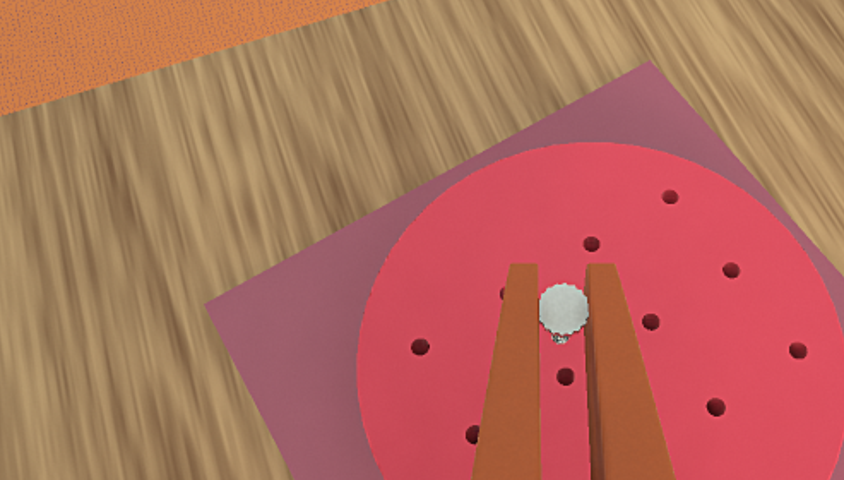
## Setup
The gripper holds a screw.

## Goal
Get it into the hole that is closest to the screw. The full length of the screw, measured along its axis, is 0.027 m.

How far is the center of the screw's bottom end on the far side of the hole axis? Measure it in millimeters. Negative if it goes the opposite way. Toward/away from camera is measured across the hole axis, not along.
2
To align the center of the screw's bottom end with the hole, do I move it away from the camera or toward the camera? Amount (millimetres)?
toward, 2 mm
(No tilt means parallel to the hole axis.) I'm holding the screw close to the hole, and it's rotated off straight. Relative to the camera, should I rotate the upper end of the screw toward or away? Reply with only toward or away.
away
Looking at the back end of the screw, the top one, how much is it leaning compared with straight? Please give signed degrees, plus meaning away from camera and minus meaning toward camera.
-9°
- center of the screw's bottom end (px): [560, 335]
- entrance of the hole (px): [565, 376]
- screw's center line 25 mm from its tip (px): [563, 311]
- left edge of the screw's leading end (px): [551, 334]
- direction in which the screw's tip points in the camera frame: [0.02, 0.24, 0.97]
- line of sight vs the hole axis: 16 degrees
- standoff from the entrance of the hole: 24 mm
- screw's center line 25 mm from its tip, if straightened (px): [565, 290]
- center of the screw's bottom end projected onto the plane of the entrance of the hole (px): [556, 367]
